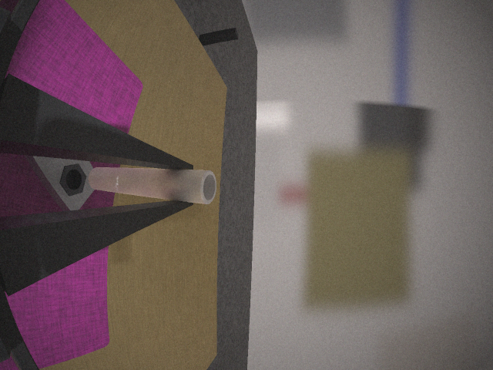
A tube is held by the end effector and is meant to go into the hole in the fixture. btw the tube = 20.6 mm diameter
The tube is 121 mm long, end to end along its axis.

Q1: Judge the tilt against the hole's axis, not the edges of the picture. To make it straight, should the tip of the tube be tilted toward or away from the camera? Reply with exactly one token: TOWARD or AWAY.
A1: TOWARD
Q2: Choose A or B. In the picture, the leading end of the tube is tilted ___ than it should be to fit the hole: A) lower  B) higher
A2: B
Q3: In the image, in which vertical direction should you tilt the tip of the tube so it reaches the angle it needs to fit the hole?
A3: Down
